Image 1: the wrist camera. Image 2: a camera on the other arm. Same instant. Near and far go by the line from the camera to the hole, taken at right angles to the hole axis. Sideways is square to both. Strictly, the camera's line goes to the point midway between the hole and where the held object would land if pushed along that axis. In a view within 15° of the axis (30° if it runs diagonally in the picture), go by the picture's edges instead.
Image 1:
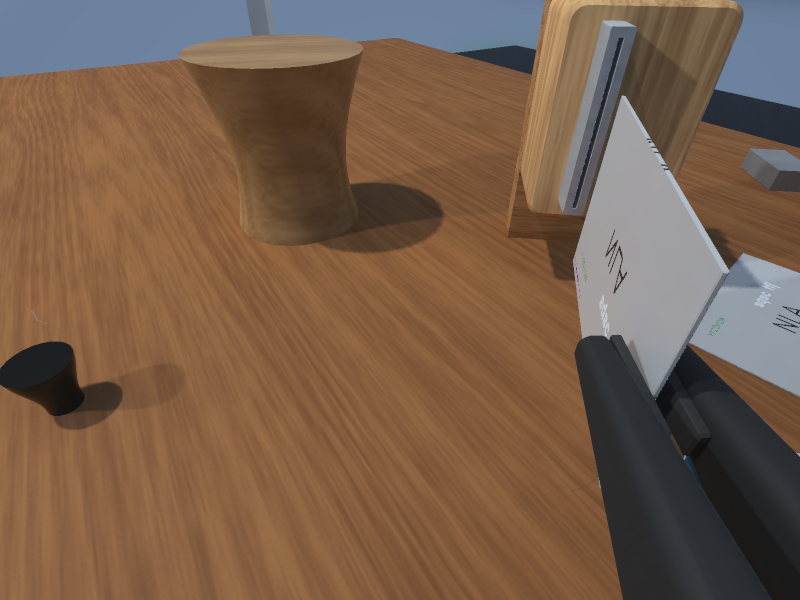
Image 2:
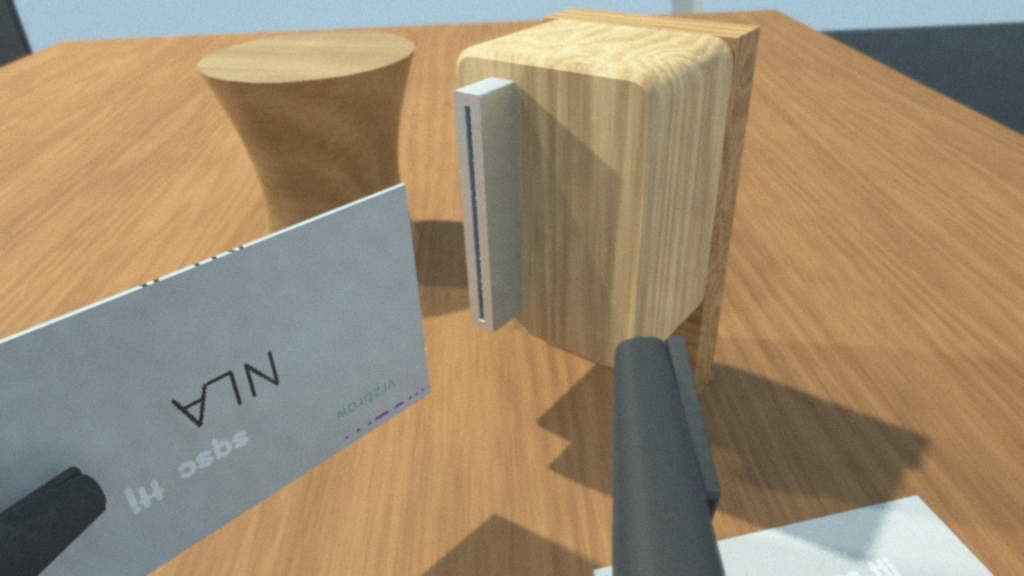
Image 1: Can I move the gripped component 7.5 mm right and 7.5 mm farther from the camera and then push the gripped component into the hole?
No. That move goes the wrong way. Swing the gripped component's rear end 5 deg right and 4 deg farther from the camera, pivoting on its leading end. Move the gripped component 7.5 mm right and 7.5 mm closer to the camera. Then slide it straight in.
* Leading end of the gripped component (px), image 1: (595, 188)
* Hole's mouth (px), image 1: (595, 133)
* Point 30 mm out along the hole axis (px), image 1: (618, 169)
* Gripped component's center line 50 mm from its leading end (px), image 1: (618, 280)
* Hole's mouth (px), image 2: (475, 222)
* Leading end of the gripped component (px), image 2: (418, 297)
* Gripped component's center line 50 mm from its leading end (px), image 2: (203, 409)
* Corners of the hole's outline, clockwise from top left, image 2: (465, 110), (469, 111), (483, 317), (479, 316)
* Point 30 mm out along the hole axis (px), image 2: (380, 277)
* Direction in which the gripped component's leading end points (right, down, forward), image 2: [0.69, -0.40, 0.61]
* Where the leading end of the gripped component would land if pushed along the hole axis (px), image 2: (474, 261)
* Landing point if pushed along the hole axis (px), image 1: (583, 164)
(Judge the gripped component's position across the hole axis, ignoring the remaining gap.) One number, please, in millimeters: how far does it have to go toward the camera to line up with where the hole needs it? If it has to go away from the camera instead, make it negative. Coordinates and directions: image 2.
+7.2 mm
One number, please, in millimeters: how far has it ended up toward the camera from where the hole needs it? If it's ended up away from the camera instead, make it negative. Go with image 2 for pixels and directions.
-7.2 mm
